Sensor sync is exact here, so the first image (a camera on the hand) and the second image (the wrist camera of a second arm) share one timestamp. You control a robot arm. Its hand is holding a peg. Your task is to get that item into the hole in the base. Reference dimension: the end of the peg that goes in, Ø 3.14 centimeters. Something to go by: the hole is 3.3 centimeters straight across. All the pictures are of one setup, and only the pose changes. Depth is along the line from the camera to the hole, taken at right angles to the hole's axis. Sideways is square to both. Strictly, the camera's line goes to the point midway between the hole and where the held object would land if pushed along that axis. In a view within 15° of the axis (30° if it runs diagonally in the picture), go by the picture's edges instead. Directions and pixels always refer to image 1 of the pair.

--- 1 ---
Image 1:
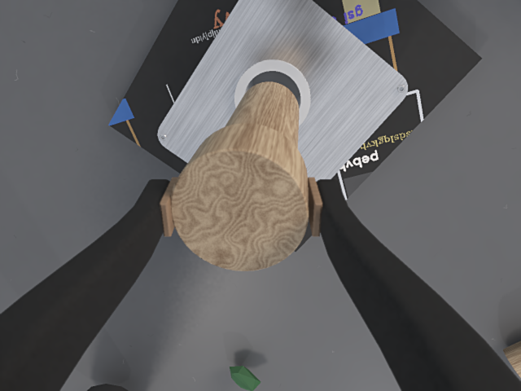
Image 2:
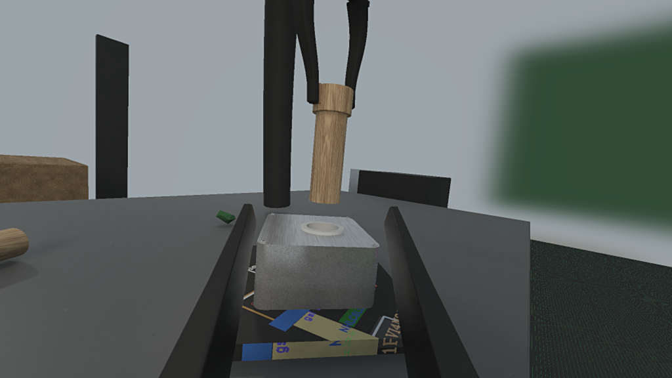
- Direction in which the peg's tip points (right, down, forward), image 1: [0.10, -0.44, 0.89]

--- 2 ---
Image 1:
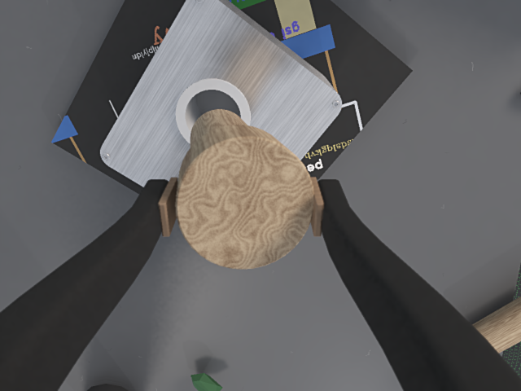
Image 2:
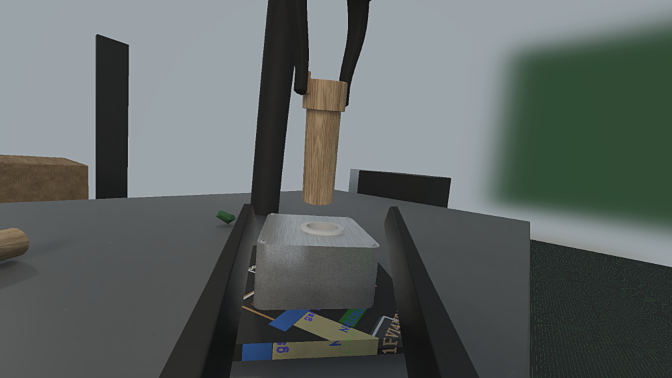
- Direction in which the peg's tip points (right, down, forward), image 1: [-0.16, -0.30, 0.94]

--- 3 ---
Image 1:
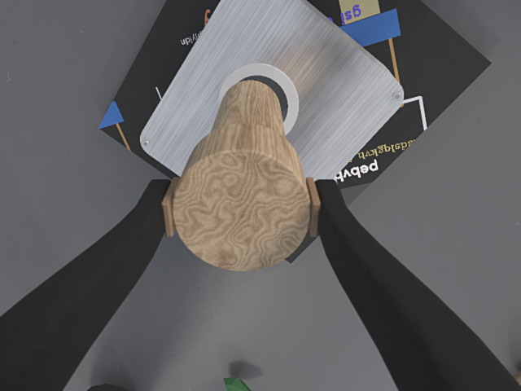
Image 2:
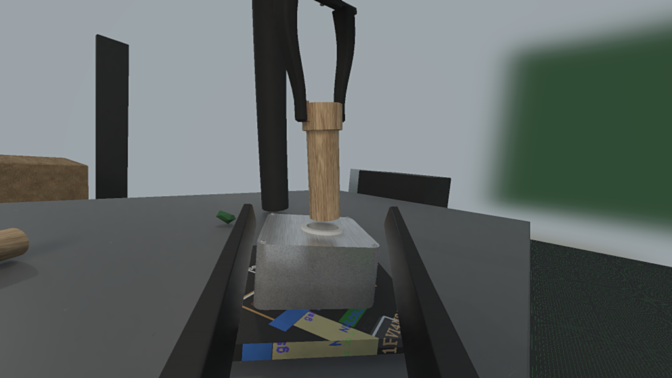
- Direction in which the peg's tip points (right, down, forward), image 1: [0.00, -0.45, 0.89]

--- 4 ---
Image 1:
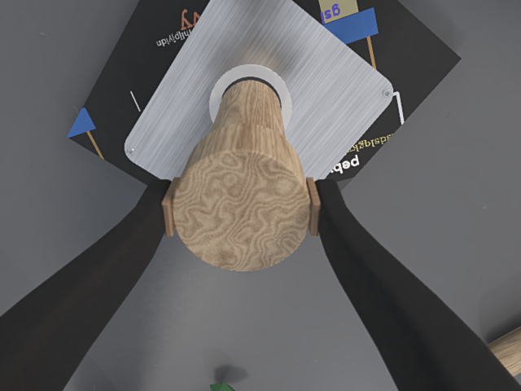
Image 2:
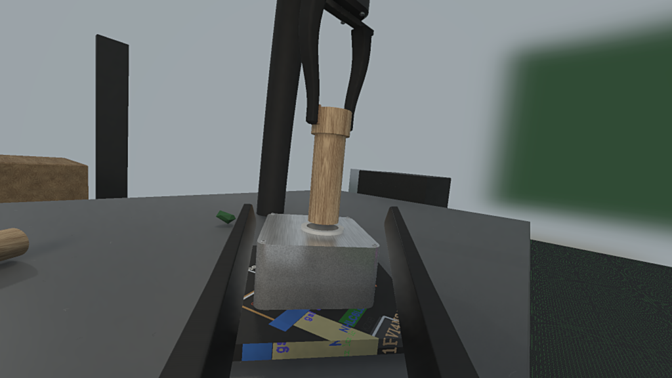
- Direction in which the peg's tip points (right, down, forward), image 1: [0.00, -0.45, 0.89]

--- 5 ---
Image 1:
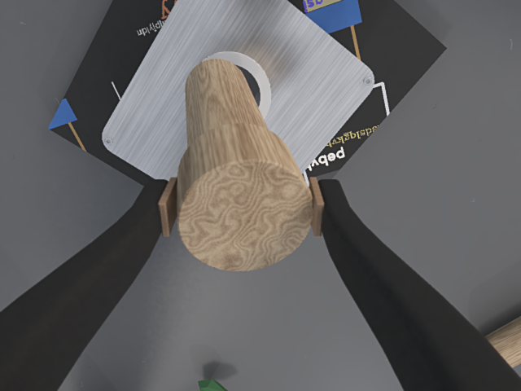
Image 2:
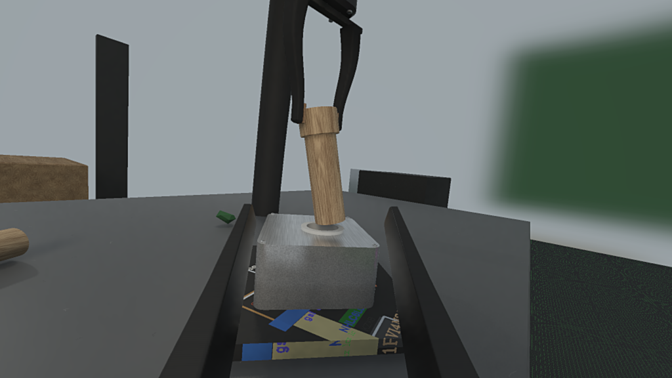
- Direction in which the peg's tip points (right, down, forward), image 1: [-0.17, -0.54, 0.82]

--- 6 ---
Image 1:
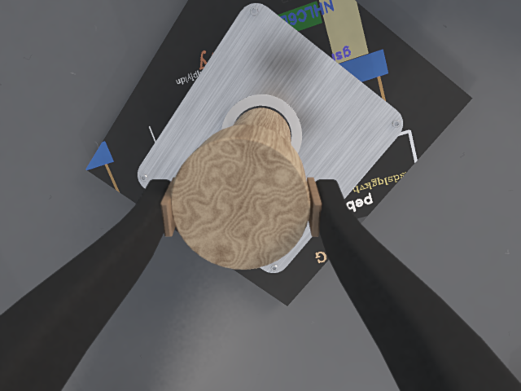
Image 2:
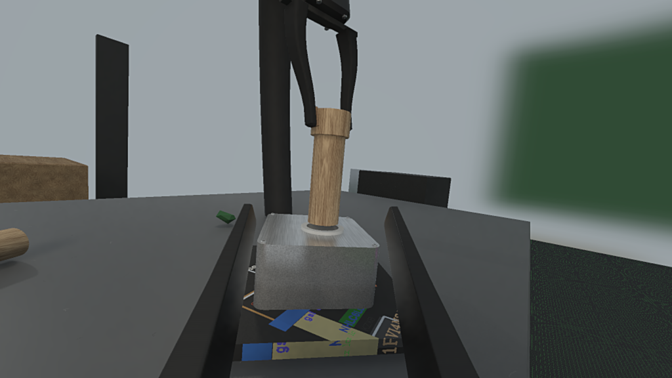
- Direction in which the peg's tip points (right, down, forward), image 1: [0.06, -0.31, 0.95]
